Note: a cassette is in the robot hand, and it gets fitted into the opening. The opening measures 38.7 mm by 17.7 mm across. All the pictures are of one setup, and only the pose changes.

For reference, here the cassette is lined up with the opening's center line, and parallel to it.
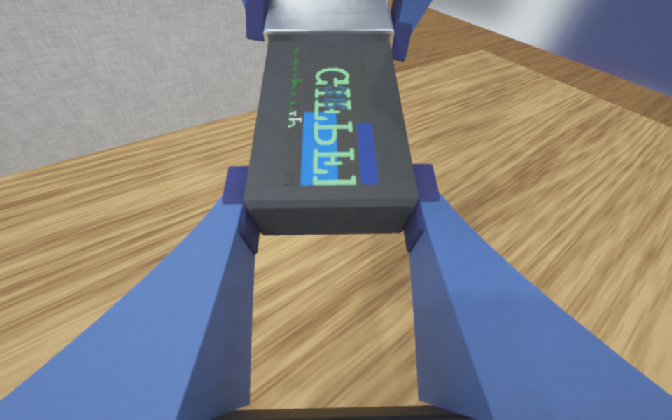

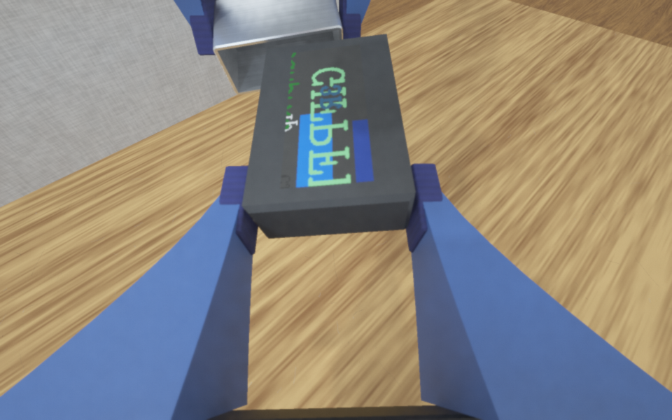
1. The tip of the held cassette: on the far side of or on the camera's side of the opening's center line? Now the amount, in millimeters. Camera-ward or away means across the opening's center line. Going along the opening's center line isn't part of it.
Camera's side, 0.3 mm
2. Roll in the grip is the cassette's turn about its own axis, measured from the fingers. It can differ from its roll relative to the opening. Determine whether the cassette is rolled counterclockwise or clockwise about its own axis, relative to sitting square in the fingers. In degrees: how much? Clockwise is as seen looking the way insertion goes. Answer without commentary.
Counterclockwise, 7°
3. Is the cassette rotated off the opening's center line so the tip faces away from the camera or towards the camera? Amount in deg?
Away, 7°
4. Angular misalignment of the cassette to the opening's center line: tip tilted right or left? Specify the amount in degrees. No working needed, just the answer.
Right, 7°
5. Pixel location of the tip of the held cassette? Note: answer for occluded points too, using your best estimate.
(329, 63)
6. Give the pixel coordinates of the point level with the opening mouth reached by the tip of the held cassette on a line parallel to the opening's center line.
(328, 57)

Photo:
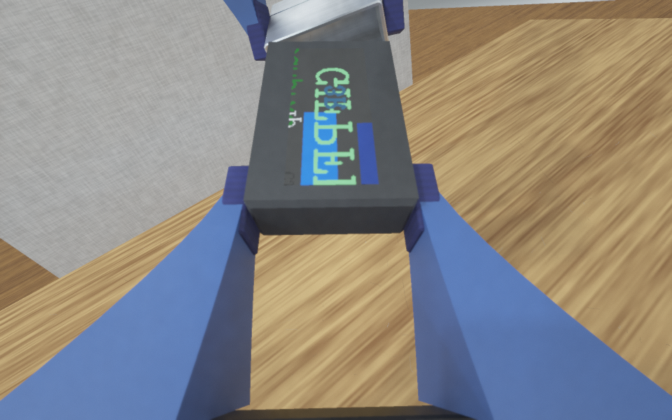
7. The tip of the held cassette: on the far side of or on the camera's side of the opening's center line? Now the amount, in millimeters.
Camera's side, 0.1 mm
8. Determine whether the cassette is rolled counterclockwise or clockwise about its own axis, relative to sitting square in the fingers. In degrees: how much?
0°
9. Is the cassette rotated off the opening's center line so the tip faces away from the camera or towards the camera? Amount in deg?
Towards, 6°
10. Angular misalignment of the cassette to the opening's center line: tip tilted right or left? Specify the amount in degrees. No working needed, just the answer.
Right, 2°
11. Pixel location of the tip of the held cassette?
(329, 63)
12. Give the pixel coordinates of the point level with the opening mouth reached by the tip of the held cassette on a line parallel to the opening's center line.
(328, 53)

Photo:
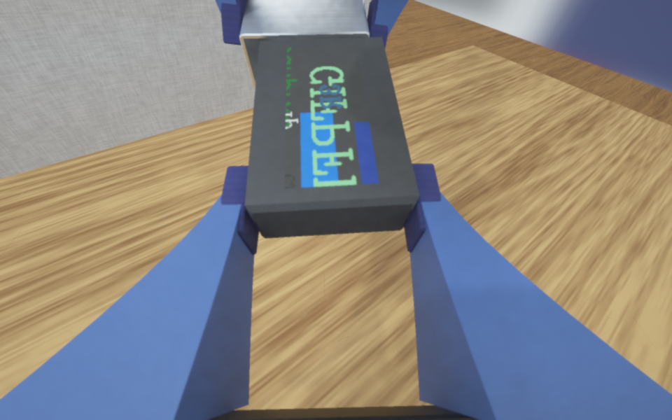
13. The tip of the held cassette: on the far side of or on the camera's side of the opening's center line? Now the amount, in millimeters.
Camera's side, 2.0 mm
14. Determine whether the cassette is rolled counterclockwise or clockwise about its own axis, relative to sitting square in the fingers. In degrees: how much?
0°
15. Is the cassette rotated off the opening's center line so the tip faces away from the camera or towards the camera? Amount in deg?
Towards, 1°
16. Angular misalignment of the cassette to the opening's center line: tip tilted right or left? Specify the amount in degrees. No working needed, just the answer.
Left, 1°
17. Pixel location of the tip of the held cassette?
(322, 61)
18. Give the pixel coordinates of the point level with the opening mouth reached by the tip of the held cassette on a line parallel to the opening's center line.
(321, 58)
